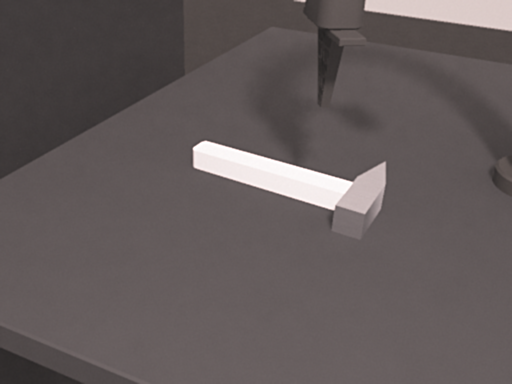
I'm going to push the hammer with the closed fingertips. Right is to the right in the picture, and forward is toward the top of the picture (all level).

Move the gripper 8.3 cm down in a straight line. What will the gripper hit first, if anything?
Nothing
